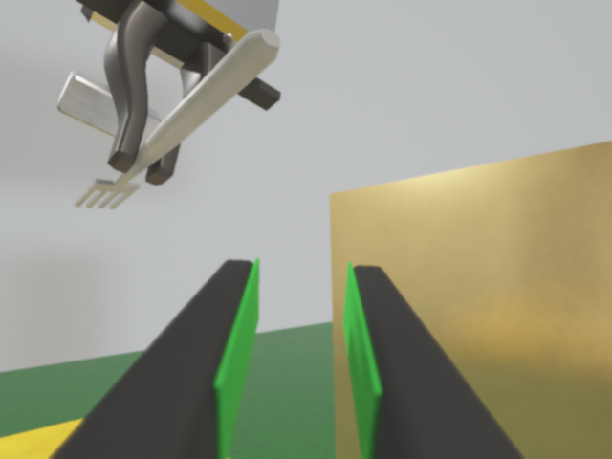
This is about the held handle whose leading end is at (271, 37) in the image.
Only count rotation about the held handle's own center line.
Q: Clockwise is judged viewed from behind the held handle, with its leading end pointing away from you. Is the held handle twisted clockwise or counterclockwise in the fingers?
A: clockwise
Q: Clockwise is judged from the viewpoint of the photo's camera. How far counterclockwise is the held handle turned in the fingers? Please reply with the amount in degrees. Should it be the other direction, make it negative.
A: 17
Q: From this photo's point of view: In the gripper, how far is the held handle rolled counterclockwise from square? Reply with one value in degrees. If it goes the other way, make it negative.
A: 17
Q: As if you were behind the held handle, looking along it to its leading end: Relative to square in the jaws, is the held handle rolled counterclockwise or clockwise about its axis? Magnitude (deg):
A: clockwise, 17 degrees
